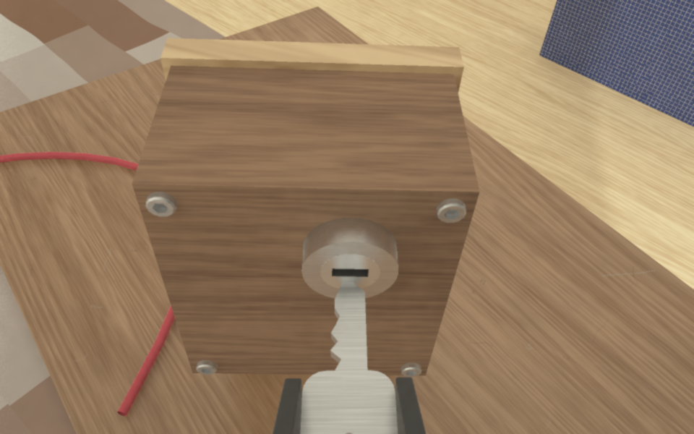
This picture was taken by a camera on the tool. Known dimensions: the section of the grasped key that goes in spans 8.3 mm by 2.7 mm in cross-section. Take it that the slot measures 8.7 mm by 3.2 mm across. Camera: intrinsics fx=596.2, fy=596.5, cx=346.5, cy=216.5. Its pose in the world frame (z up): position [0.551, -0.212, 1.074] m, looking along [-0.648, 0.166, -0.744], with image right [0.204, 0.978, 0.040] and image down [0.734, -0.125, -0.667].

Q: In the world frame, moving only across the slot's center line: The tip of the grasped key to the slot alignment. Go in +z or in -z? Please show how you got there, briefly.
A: Move right ≈ 0.7 mm, along [0.20, 0.98, 0.05]
Move away from the camera ≈ -4.9 mm, along [0.01, 0.05, -1.00]
z: 0.7 × 0.05 + -4.9 × -1.0 = 4.9 mm
Final answer: +z

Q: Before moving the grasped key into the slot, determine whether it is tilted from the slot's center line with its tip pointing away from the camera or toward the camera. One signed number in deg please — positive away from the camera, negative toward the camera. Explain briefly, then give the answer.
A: Tip at x=347, y=285
30 mm back along its center line: x=348, y=401
If it were straight, that would be at x=348, y=401
The difference has a component of 0.0 px away from the camera
At about 2.07 px/mm, that's 0.0 / 2.07 = 0.0 mm
Its tail end leans asin(0.0 / 30) = 0° that way
Final answer: 0

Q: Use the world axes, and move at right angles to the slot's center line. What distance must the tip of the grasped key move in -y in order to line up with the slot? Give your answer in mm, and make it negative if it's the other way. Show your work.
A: Move right ≈ 0.7 mm, along [0.20, 0.98, 0.05]
Move away from the camera ≈ -4.9 mm, along [0.01, 0.05, -1.00]
y: 0.7 × 0.98 + -4.9 × 0.05 = 0.4 mm
Final answer: -0.4

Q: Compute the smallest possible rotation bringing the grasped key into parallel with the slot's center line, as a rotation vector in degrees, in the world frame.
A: [0, 0, 0]

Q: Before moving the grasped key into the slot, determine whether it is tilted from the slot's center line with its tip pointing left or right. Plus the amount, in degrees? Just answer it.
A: 0°

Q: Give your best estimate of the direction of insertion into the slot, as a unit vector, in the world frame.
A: [-0.98, 0.20, 0.00]

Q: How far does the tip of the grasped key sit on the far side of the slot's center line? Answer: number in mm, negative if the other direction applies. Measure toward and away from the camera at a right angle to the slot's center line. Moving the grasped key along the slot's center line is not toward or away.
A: 4.9

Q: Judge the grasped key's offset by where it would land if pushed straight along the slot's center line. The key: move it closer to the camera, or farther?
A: Closer

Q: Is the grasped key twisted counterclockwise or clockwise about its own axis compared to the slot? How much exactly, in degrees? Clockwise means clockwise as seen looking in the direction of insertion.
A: counterclockwise, 3°

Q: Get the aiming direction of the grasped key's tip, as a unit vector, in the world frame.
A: [-0.98, 0.20, 0.00]
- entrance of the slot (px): x=350, y=272
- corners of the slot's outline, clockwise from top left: x=332, y=268, x=368, y=268, x=368, y=276, x=331, y=276
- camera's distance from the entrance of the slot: 14.3 cm
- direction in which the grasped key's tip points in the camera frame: [-0.01, -0.74, 0.67]

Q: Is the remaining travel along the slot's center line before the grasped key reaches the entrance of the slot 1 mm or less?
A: yes
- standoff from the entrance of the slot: 0.2 mm
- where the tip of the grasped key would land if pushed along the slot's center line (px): x=347, y=284
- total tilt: 0°
